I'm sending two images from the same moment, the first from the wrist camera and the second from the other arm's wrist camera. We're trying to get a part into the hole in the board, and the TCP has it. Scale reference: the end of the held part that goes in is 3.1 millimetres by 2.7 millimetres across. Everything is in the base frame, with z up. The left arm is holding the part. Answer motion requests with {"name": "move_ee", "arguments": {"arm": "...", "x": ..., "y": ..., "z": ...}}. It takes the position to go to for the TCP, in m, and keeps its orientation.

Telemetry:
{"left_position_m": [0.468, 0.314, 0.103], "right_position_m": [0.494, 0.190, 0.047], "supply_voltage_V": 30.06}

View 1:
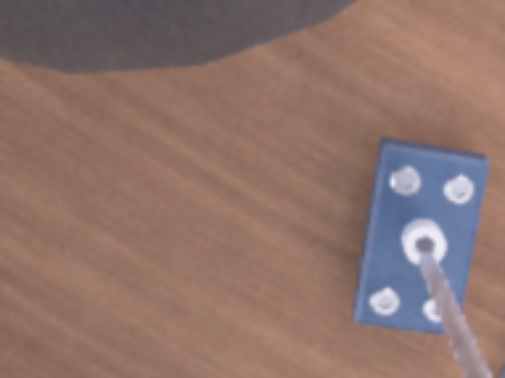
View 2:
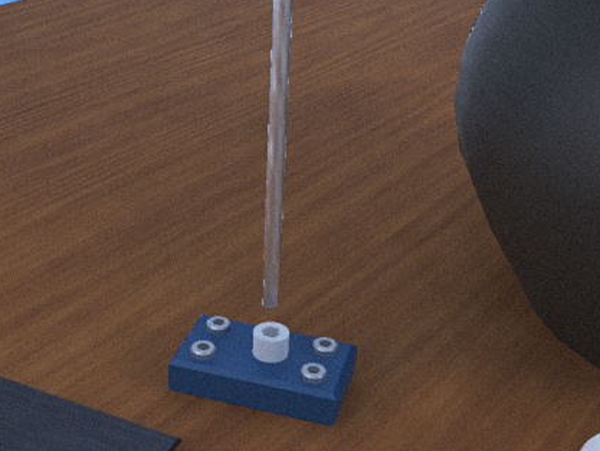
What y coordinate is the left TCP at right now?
0.314

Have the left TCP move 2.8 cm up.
{"name": "move_ee", "arguments": {"arm": "left", "x": 0.468, "y": 0.314, "z": 0.131}}
